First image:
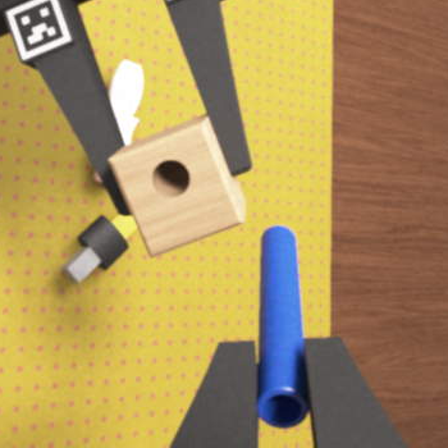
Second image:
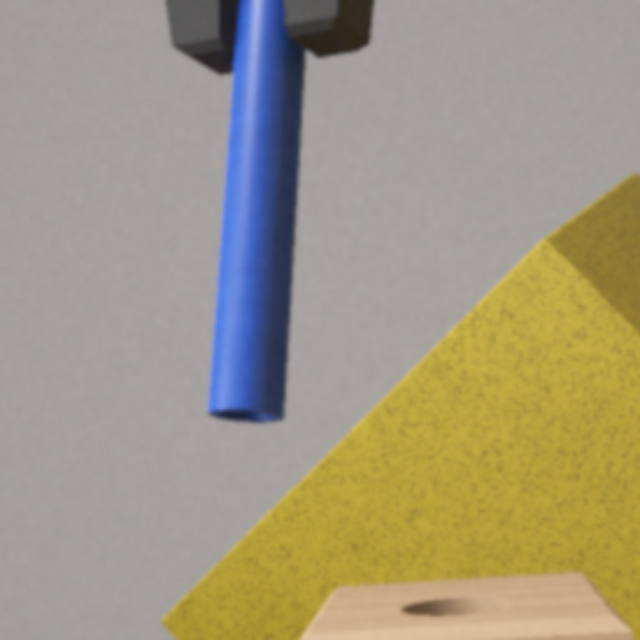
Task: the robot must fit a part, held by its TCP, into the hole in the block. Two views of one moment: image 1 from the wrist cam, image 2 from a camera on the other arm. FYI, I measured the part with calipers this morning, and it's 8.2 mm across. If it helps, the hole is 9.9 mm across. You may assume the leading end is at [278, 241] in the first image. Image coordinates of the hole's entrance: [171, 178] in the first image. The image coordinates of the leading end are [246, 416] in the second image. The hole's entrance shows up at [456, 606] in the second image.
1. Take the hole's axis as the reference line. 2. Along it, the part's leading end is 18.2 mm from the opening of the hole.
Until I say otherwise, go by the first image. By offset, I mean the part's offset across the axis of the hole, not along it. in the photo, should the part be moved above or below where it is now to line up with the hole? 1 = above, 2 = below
1
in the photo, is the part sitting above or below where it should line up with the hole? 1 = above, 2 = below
2
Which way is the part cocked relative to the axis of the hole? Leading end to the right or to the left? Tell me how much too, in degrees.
Right, 1°
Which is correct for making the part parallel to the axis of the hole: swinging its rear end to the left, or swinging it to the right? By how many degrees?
Right, 1°
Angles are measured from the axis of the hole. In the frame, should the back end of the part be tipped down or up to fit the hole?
up
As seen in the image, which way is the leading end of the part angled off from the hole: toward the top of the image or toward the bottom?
top
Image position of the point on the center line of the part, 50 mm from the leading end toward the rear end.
[282, 393]
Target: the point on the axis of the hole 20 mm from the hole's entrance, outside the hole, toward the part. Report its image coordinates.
[161, 196]
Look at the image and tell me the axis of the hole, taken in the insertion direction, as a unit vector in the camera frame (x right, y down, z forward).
[0.05, -0.14, 0.99]
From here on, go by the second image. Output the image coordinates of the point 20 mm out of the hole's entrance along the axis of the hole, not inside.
[438, 379]
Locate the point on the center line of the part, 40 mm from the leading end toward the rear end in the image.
[269, 73]
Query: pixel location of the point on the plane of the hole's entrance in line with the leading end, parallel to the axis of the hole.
[258, 588]
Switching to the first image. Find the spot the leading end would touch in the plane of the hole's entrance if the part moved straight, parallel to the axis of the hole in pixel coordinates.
[275, 220]
